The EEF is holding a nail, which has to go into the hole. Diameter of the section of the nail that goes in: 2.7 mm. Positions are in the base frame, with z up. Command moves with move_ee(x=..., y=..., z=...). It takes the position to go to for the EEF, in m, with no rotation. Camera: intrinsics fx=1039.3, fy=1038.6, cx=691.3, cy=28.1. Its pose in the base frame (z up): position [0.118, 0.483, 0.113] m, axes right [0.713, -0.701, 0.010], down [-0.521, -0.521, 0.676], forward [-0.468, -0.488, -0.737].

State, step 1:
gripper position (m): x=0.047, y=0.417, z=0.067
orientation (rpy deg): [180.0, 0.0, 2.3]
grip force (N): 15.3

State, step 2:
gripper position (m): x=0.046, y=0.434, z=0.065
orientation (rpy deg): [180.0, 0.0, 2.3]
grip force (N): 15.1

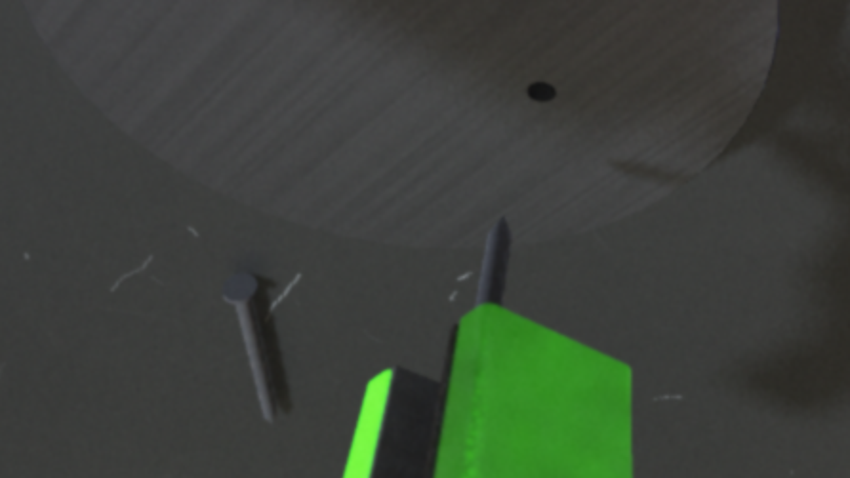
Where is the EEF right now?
x=0.046, y=0.434, z=0.065
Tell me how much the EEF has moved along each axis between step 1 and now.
x=-0.001, y=0.017, z=-0.002
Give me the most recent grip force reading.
15.1 N
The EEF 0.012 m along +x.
move_ee(x=0.058, y=0.434, z=0.065)
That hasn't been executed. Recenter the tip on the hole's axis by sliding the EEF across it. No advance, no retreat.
move_ee(x=0.050, y=0.434, z=0.065)
